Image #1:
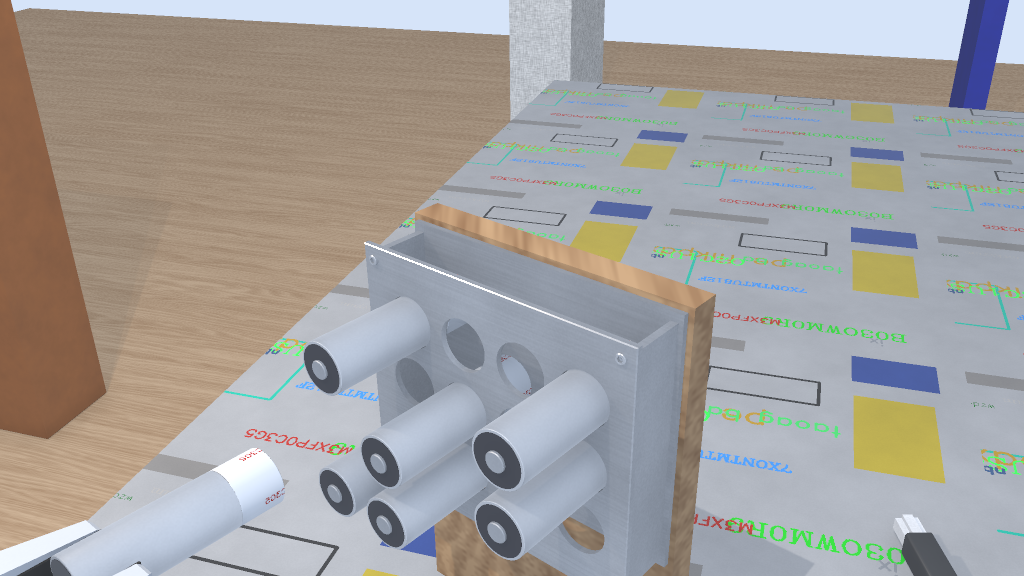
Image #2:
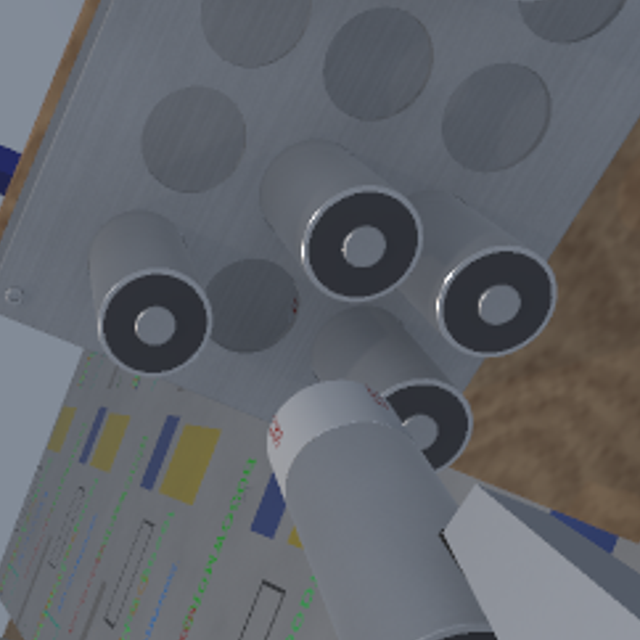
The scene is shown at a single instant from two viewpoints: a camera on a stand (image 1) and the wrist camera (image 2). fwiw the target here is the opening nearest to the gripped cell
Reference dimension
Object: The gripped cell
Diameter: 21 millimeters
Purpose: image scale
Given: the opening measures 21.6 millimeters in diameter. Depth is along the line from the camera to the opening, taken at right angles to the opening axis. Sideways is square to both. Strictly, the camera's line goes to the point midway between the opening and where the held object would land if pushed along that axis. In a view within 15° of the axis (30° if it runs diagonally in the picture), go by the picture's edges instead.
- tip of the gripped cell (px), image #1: [266, 475]
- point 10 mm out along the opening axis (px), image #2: [257, 321]
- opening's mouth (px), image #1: [414, 383]
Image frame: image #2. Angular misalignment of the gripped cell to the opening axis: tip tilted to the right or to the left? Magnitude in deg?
right, 1°
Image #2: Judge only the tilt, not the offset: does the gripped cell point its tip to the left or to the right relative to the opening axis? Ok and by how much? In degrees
right, 1°
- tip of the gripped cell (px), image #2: [331, 439]
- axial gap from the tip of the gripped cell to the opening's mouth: 7.17 cm
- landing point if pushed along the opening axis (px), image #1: [416, 386]
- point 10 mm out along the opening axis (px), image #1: [395, 394]
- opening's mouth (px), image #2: [249, 306]
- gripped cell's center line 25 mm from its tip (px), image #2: [369, 510]
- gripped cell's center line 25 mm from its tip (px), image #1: [202, 511]
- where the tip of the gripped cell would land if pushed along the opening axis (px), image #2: [257, 303]
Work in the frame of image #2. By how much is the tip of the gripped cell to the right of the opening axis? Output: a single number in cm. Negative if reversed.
0.17
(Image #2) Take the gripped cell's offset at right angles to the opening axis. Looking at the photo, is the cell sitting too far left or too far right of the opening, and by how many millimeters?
Too far right, 1.7 mm
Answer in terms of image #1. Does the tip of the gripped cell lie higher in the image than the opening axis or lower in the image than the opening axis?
lower
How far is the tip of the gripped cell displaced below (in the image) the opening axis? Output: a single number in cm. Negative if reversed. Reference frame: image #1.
0.17
